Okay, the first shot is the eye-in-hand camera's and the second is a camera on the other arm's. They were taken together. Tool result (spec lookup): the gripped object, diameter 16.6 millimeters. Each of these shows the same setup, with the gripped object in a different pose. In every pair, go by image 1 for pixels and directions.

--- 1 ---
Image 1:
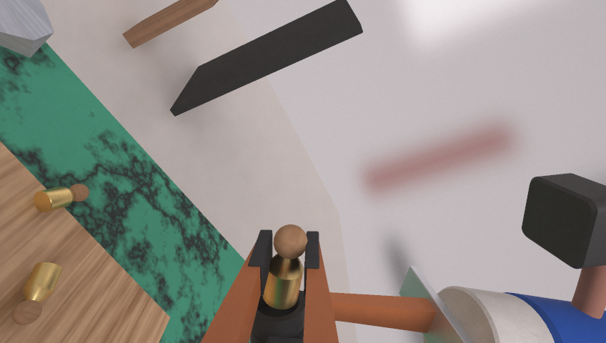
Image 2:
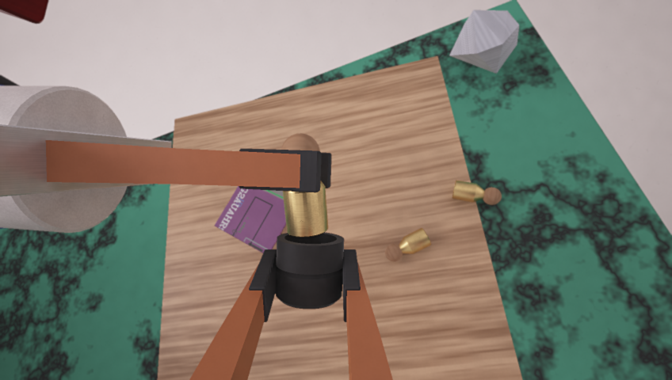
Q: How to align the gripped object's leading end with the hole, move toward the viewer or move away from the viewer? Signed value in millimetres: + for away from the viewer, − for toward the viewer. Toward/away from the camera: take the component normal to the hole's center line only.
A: +1.1

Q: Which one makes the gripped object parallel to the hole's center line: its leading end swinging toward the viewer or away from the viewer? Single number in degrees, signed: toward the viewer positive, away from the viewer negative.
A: +6

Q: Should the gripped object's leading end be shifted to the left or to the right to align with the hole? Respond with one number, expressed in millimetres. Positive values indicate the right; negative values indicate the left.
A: -1.3

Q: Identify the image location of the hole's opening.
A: [277, 300]

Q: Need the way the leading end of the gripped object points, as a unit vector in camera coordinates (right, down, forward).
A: [-0.17, 0.91, 0.37]

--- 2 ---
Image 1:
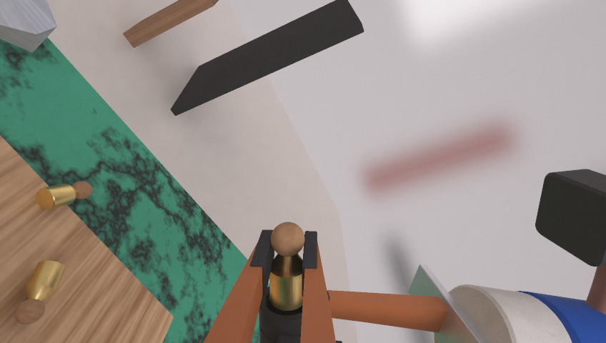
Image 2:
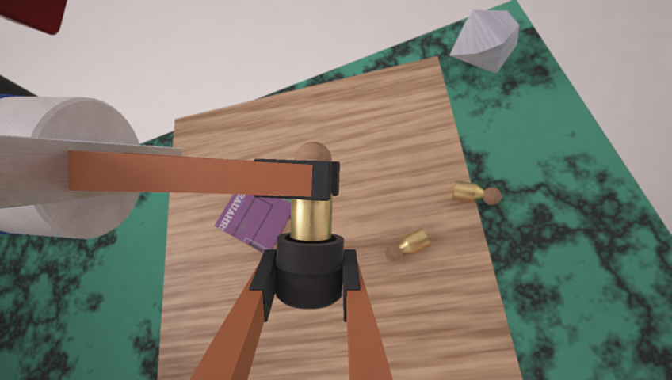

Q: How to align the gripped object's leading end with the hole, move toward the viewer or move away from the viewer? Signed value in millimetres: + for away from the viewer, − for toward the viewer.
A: 0.0

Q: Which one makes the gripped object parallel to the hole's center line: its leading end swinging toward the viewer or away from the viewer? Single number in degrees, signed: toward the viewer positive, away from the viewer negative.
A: 0

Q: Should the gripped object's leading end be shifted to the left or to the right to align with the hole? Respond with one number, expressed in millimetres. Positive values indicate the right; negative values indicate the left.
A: 0.0

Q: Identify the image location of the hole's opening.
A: [287, 299]

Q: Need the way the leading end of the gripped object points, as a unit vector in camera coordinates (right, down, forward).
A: [-0.01, 0.96, 0.29]

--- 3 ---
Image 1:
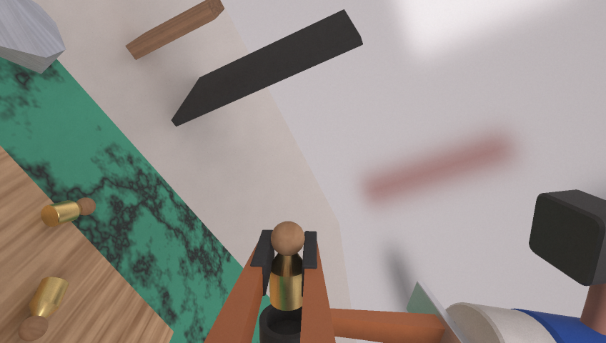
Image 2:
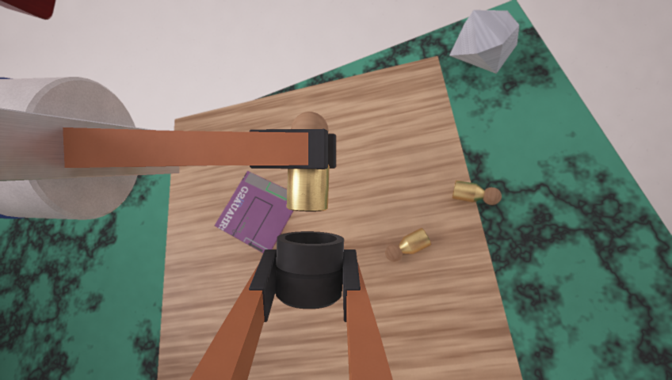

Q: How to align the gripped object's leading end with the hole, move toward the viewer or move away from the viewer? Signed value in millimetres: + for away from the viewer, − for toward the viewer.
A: +1.8

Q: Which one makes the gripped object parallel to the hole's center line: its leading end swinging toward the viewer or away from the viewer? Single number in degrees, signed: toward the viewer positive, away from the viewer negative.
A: 0

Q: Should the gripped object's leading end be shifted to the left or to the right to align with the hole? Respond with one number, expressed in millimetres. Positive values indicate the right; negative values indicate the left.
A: 0.0

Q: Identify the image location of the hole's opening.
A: [287, 318]

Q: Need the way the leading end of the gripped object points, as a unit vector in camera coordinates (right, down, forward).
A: [-0.01, 0.96, 0.26]

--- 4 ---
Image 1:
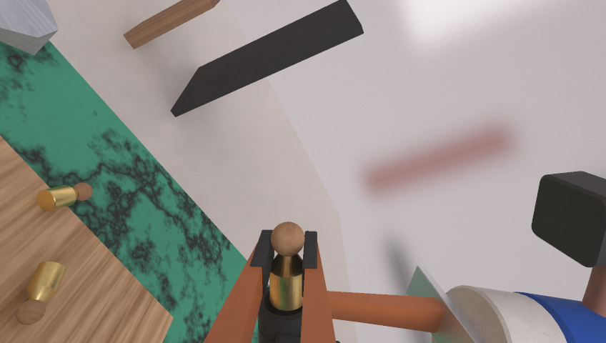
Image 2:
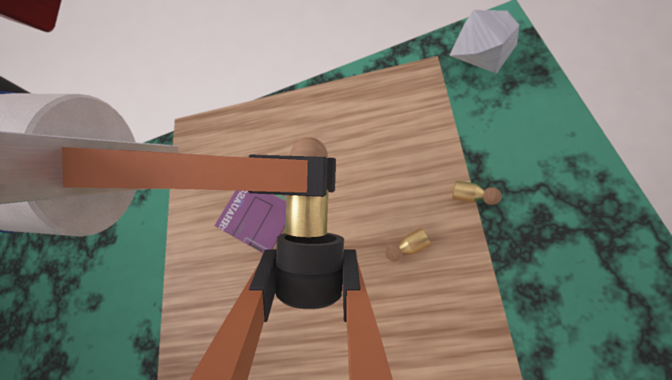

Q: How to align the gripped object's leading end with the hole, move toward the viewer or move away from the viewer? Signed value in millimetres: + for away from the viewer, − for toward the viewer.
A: +1.7

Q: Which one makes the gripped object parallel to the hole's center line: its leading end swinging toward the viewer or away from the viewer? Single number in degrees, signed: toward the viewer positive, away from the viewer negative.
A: 0

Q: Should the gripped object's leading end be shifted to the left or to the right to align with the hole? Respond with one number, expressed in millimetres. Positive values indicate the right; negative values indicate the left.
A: -0.8

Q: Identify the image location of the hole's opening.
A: [286, 299]

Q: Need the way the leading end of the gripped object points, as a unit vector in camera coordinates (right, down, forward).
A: [-0.01, 0.96, 0.28]
